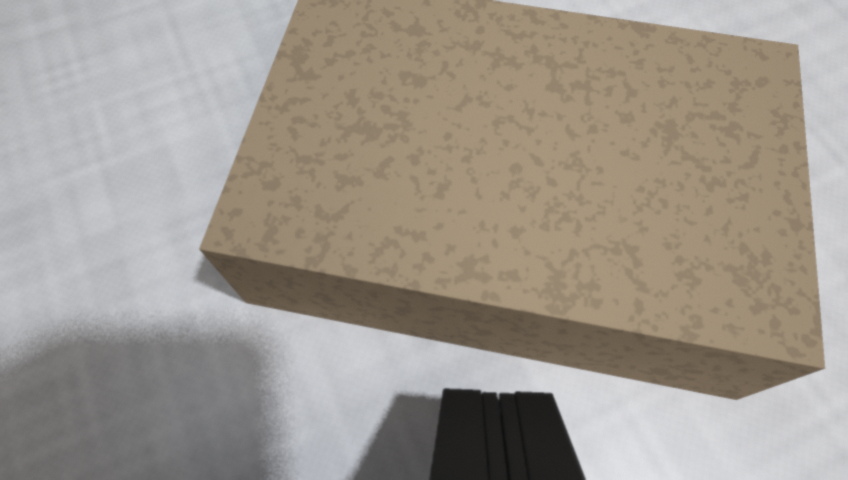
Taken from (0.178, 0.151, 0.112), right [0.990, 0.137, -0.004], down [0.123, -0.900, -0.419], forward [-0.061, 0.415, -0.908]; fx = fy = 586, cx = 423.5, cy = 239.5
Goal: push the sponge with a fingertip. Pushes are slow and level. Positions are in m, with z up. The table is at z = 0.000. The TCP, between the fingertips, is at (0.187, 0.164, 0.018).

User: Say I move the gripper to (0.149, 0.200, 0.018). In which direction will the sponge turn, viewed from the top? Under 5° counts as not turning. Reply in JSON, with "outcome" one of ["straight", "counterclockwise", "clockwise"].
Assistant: {"outcome": "clockwise"}

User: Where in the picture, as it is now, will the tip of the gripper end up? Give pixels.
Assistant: (308, 194)

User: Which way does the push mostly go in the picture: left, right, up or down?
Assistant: up

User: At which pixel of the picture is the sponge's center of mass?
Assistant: (513, 178)
